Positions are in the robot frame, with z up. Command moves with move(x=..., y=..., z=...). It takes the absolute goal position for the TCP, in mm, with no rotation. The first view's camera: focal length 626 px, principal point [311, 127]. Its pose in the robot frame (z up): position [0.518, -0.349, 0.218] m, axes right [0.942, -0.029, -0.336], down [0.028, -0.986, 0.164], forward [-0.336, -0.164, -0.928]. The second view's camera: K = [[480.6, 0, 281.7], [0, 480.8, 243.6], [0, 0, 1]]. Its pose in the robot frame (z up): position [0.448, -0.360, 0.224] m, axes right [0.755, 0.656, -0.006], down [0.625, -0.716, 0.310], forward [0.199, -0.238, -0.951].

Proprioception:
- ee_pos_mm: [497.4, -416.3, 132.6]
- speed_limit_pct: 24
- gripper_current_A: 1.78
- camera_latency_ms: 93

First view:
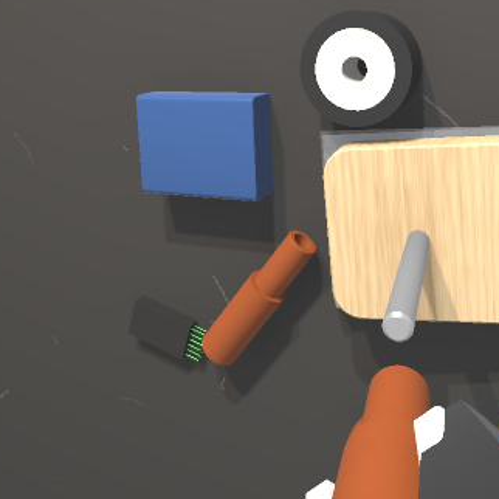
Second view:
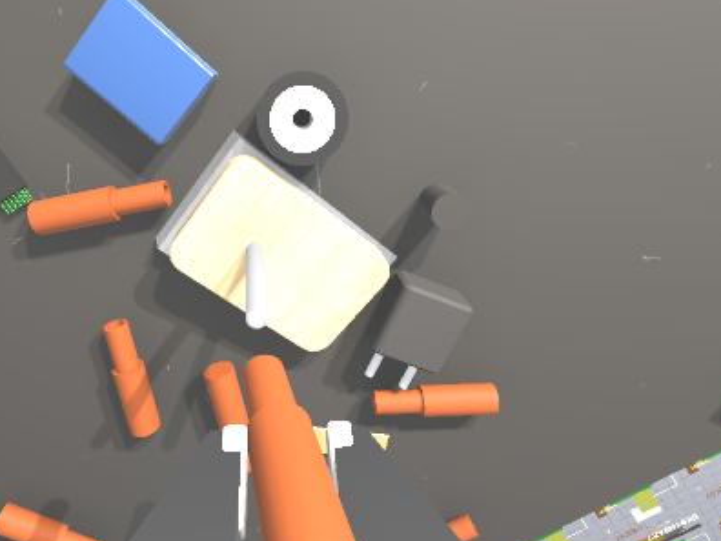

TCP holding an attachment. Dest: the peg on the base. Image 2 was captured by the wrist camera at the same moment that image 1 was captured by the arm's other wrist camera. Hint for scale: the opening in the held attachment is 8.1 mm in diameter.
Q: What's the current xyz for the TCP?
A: [497.4, -416.3, 132.6]
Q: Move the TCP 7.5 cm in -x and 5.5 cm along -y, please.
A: move(x=422.4, y=-471.3, z=132.6)
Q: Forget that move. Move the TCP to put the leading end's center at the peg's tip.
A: move(x=492.1, y=-414.6, z=109.4)
